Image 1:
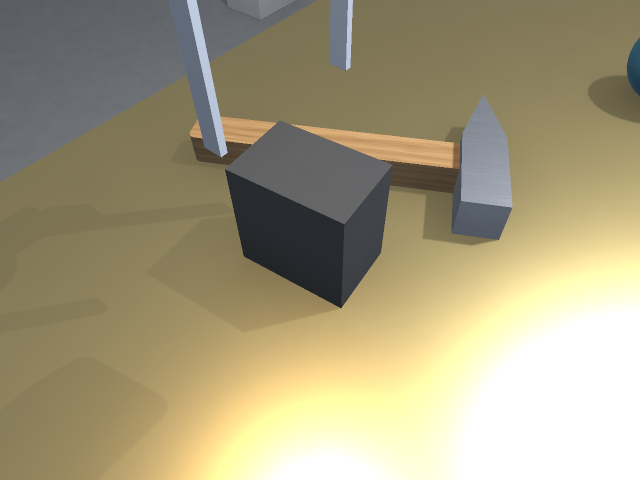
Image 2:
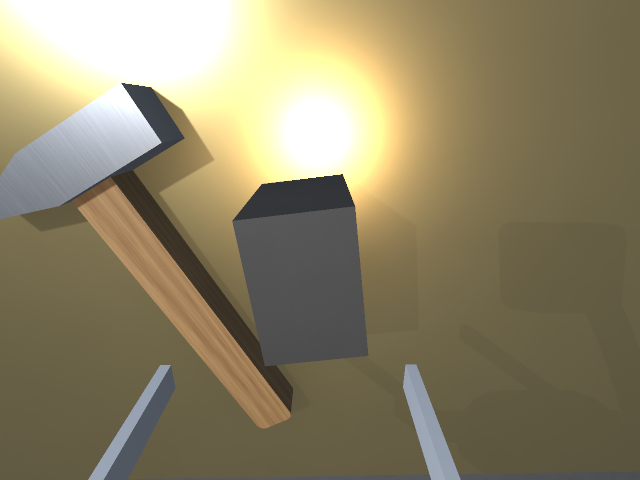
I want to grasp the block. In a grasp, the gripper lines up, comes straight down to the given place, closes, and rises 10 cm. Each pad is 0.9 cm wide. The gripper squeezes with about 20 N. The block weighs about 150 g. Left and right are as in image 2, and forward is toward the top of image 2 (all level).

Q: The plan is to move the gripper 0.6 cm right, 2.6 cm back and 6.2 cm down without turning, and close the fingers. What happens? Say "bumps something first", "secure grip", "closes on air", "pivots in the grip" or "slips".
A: closes on air

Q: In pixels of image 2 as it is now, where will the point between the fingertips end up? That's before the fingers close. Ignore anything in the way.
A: (312, 328)

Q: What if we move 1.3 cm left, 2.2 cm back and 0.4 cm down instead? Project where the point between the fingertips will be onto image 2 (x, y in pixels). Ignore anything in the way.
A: (255, 415)

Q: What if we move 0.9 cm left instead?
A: (262, 374)

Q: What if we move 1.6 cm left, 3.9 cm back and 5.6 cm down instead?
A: (268, 355)
